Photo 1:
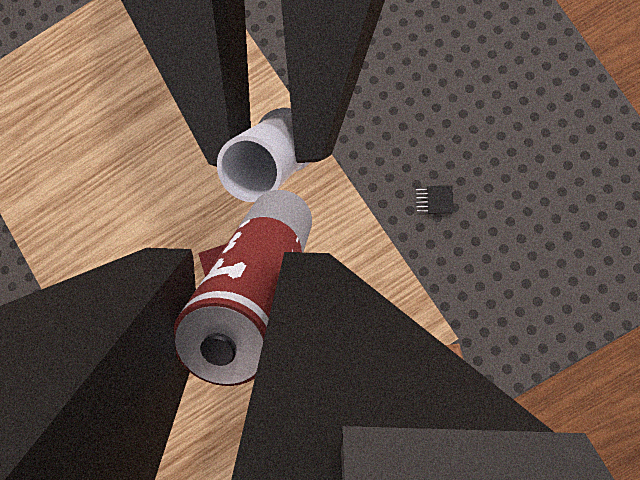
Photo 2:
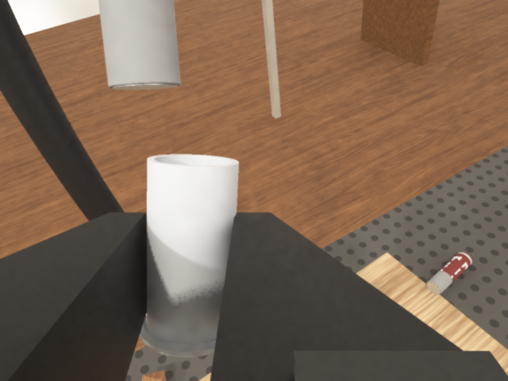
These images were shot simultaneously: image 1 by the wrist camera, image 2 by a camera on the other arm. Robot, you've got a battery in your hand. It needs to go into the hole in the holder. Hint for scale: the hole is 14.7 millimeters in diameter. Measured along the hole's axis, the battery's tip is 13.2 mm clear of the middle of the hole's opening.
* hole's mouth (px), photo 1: (248, 169)
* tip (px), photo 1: (281, 219)
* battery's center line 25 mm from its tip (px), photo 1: (258, 267)
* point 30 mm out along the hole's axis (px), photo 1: (198, 209)
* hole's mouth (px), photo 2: (193, 159)
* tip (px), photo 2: (145, 87)
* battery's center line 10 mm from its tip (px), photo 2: (140, 35)
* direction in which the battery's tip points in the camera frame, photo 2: [0.05, 0.98, 0.19]
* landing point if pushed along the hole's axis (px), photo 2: (145, 152)
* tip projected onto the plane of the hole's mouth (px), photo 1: (296, 200)
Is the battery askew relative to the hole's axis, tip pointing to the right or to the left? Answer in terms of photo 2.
right
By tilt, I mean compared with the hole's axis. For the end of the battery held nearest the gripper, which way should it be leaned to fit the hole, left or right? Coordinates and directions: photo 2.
right
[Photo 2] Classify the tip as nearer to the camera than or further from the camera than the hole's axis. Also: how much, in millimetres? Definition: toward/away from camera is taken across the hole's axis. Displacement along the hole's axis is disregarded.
10 mm further
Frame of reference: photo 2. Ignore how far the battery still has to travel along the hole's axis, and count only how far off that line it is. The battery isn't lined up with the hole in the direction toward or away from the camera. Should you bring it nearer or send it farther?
Nearer
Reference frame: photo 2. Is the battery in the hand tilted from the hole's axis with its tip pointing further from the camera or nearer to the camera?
nearer
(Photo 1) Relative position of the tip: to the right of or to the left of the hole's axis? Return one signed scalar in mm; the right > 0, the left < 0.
12
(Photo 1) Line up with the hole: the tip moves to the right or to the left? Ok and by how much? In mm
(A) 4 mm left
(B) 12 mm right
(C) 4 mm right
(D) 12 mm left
D
